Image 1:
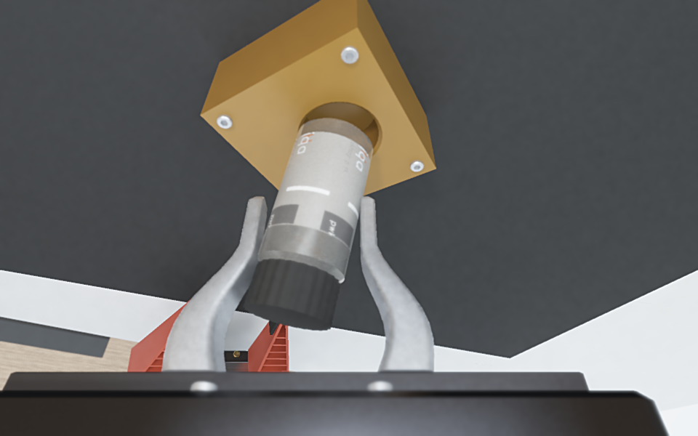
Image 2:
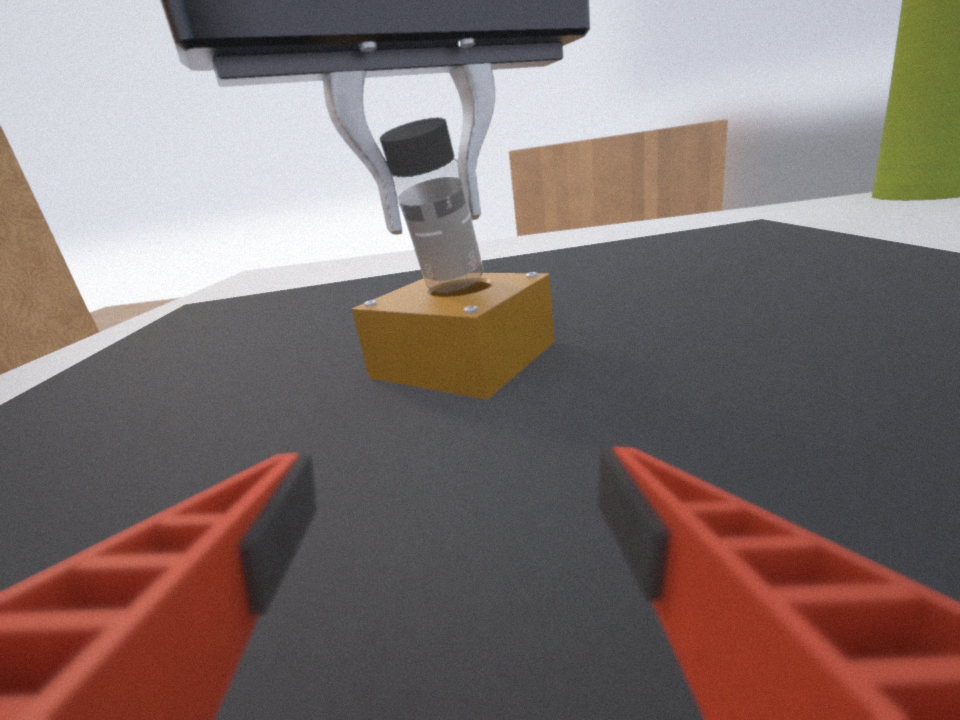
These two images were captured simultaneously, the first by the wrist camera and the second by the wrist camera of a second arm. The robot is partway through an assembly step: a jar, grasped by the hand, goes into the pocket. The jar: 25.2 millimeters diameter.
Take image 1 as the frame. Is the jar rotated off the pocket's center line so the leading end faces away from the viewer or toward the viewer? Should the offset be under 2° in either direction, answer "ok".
Toward
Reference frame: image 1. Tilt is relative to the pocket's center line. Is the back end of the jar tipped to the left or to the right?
left
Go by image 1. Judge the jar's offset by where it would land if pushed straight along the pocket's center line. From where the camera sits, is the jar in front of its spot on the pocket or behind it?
in front
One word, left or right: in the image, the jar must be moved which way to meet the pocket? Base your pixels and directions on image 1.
right
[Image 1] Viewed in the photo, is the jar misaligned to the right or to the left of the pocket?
Left
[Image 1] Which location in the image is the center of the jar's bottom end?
[336, 139]
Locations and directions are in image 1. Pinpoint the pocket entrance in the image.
[340, 137]
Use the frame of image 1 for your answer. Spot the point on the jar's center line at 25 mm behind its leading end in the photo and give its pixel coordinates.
[318, 205]
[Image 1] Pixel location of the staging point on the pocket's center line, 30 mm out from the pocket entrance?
[338, 204]
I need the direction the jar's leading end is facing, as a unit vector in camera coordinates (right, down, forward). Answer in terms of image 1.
[0.21, -0.88, 0.44]
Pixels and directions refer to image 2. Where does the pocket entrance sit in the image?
[460, 286]
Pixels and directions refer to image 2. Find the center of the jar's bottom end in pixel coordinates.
[455, 279]
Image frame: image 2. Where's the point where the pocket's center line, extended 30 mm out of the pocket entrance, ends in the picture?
[449, 213]
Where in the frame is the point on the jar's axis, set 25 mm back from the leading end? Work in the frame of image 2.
[439, 224]
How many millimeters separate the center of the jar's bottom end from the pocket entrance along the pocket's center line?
3.2 mm
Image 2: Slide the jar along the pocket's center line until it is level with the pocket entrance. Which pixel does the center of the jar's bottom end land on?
[456, 286]
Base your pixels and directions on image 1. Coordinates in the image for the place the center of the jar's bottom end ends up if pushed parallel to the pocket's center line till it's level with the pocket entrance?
[336, 133]
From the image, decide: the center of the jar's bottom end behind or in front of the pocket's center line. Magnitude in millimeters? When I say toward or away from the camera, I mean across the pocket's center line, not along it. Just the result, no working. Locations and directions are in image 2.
1.1 mm behind
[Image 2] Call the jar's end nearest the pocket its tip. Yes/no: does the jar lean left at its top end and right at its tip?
yes
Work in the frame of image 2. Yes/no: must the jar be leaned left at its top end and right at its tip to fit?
no
